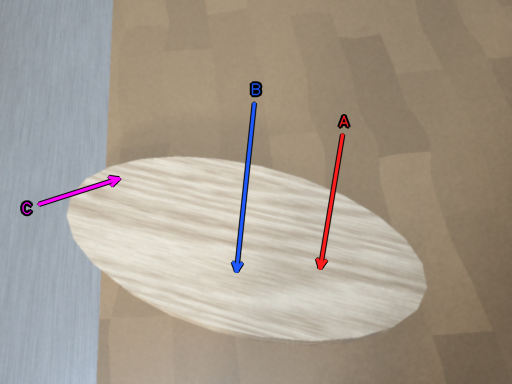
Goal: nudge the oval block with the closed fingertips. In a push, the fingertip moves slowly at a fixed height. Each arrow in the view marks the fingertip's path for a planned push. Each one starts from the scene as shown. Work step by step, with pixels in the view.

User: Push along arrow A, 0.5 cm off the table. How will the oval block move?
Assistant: Center of mass: [238, 245]
Path: [342, 134] to [320, 267]
Looking along the push, its line passes 4.1 cm left of the center of mass.
Pushing on the left turns it clockwise.
Answer: It slides, and turns clockwise by about 30° (seen from above).

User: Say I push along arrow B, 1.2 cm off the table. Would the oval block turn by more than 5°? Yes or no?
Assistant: Center of mass: [238, 245]
Path: [254, 103] to [236, 271]
Looking along the push, its line passes 0.1 cm left of the center of mass.
That leaves almost no lever to turn it.
Answer: No
